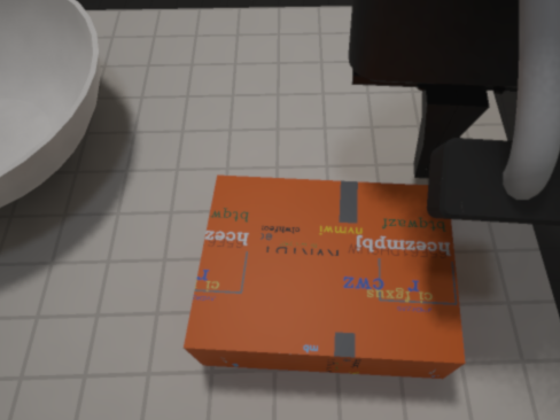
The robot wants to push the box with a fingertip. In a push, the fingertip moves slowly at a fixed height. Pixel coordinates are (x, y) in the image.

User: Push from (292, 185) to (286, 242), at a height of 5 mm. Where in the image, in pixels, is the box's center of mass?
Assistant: (327, 274)

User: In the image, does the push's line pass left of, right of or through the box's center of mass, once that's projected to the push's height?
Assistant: Left of it

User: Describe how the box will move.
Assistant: It slides, and turns counterclockwise by about 10° (seen from above).
